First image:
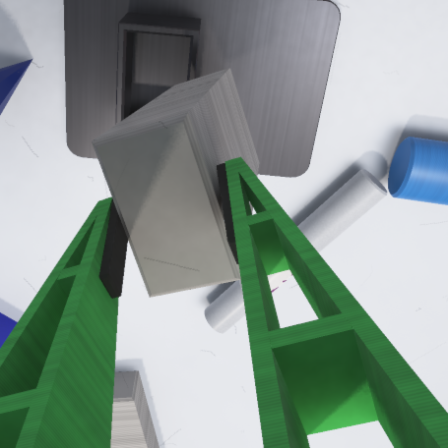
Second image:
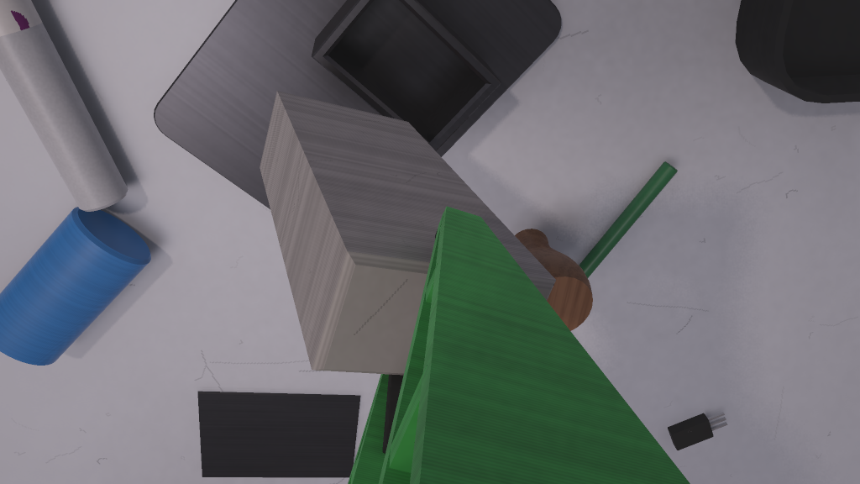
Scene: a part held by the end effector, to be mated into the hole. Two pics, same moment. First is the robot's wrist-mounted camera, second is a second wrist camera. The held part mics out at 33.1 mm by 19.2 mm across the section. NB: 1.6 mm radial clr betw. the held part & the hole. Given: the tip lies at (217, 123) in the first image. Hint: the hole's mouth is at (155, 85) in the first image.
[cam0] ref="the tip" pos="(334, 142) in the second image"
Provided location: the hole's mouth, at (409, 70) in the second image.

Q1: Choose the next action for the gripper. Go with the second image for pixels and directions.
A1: Tilt the part's tail end 12° to the left, pivoting on its tip. Twist it 24° clockwise, as seen from its tail end. Shift the part 20.8 mm to the right and 11.7 mm toward the viewer. Then push it straight in.
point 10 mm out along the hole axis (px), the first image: (152, 93)
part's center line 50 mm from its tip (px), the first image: (193, 165)
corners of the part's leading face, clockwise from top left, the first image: (180, 86), (228, 71), (255, 159), (207, 171)
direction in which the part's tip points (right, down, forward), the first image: [0.20, -0.26, 0.94]
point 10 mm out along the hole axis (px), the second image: (412, 80)
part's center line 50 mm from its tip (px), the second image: (386, 233)
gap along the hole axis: 16.9 mm
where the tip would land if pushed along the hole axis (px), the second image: (335, 120)
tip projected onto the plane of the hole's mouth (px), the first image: (217, 106)
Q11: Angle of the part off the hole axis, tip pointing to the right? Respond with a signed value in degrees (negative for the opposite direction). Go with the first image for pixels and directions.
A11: 9
